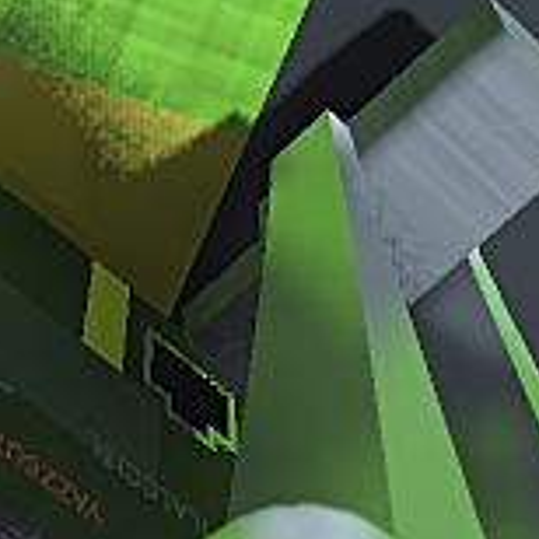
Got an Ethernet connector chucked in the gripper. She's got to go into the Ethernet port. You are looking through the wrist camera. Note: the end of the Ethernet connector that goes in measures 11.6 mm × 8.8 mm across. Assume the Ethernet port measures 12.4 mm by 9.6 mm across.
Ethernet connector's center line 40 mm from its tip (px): [469, 130]

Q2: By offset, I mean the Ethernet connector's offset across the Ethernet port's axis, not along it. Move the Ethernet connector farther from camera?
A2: No

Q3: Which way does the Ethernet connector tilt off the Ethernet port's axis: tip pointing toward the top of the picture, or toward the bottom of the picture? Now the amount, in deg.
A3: 0 degrees
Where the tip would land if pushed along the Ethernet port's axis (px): [192, 380]
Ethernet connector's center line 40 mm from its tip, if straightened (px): [469, 130]
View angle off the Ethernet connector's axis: 64 degrees
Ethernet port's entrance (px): [190, 388]
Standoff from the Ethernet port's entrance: 4.4 mm
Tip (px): [218, 357]
